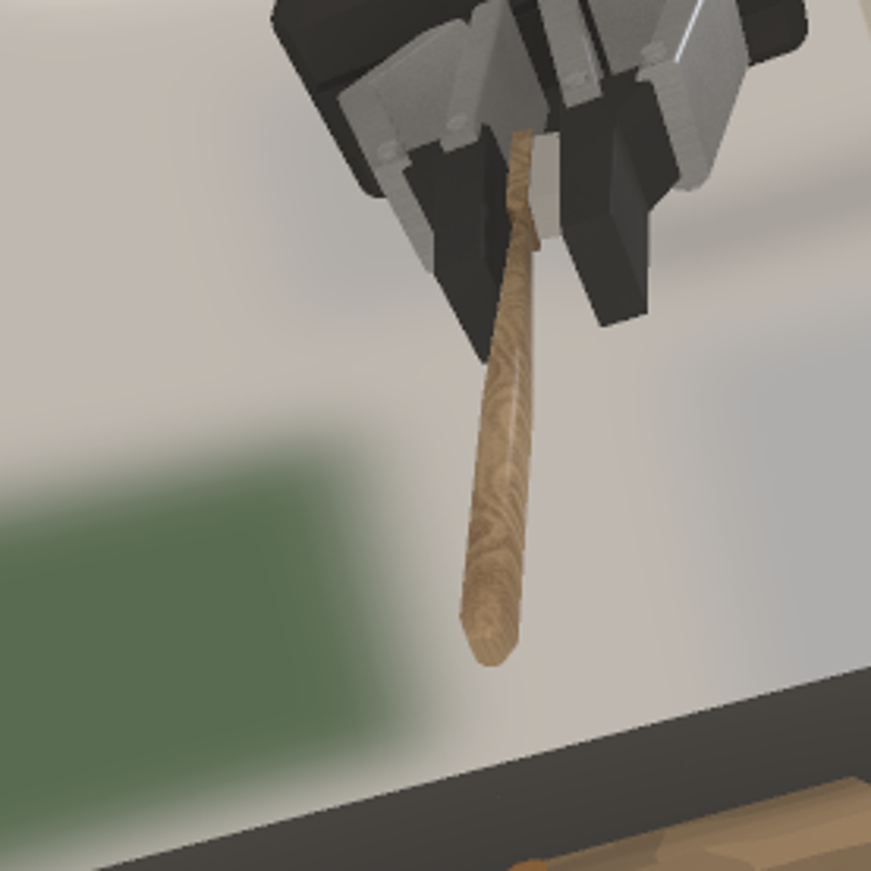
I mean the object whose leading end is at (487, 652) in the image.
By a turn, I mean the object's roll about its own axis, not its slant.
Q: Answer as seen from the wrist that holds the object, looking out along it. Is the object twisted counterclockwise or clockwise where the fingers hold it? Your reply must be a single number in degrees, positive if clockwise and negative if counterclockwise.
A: -8
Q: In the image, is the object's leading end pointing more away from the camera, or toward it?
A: Toward
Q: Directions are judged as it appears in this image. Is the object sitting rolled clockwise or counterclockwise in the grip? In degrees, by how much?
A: Clockwise, 8°
